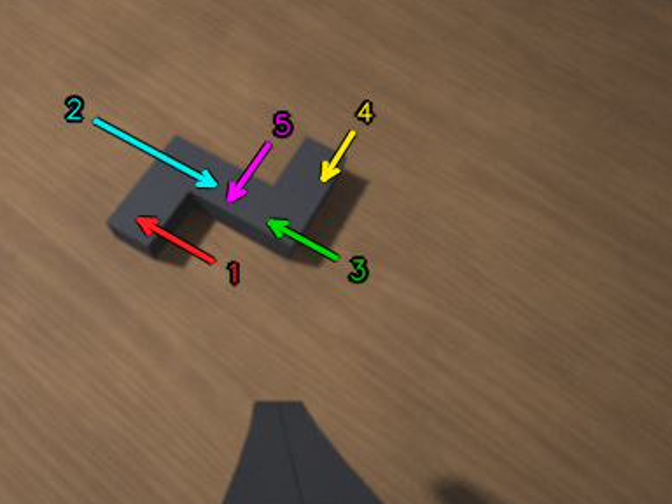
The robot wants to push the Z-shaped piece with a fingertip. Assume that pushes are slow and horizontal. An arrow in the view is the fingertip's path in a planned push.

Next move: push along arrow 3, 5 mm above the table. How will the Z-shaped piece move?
It slides along with almost no turn.
